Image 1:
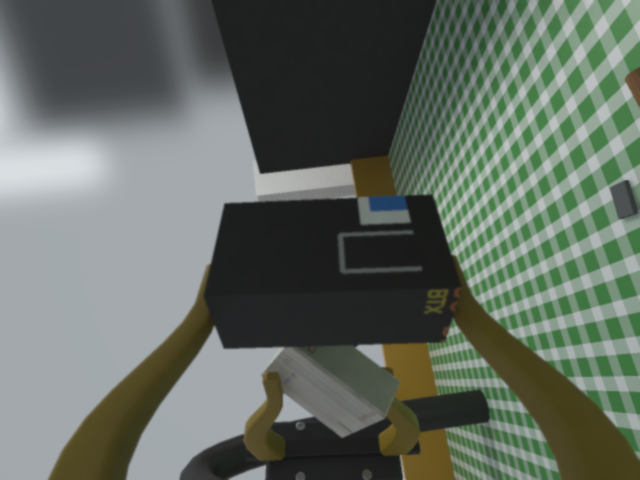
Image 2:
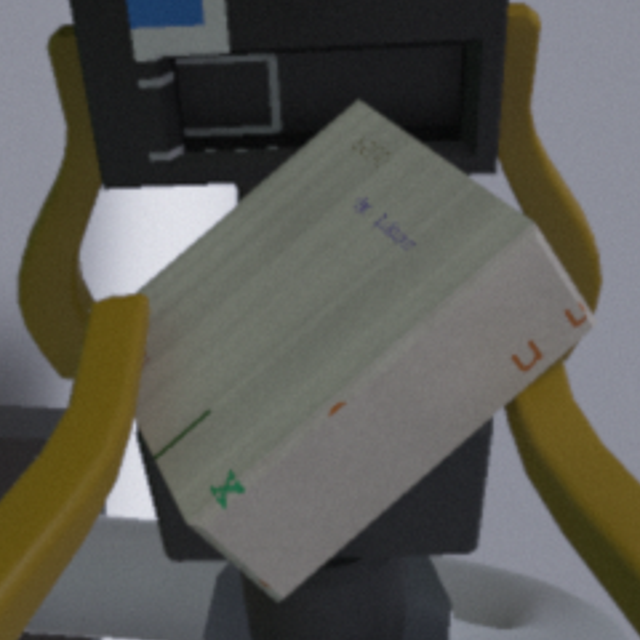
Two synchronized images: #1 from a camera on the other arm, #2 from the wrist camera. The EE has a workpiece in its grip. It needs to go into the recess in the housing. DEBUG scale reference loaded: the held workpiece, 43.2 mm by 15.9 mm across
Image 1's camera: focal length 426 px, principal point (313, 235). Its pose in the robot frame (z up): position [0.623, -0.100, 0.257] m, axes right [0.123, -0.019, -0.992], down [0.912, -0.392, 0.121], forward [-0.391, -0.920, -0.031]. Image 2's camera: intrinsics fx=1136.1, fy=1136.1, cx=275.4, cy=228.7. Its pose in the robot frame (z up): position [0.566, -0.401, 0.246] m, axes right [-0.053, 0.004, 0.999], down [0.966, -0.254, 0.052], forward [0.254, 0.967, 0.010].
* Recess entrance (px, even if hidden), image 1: (319, 307)
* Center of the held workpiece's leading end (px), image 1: (346, 362)
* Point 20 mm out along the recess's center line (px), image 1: (321, 341)
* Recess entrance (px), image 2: (320, 107)
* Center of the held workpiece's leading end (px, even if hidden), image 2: (257, 252)
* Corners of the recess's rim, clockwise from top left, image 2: (169, 65), (468, 51), (463, 147), (181, 159)
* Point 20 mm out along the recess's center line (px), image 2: (322, 182)
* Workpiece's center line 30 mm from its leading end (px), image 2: (361, 372)
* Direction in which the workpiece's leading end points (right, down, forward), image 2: [-0.37, -0.40, 0.84]
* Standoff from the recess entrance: 35 mm
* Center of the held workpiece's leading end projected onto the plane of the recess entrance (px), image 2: (263, 108)
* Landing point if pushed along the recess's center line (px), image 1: (346, 305)
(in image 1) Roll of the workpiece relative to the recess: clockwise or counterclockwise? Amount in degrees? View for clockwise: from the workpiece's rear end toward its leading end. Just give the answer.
Counterclockwise, 29.7 degrees
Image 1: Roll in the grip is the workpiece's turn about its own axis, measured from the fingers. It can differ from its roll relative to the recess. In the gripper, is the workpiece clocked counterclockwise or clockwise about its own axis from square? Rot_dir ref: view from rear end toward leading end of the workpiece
Counterclockwise
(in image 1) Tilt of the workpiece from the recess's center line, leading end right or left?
Right
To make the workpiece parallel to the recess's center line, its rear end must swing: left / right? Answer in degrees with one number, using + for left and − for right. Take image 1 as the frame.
-23.4
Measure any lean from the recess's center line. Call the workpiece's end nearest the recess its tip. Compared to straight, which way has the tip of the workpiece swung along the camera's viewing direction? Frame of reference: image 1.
Toward the camera
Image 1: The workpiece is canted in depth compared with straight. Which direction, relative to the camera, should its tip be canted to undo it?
Away from the camera
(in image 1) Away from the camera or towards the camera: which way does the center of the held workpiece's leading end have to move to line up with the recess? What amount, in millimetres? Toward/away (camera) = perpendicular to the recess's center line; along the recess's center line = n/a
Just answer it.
0 mm
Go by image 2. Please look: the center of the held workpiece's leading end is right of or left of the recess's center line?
Left
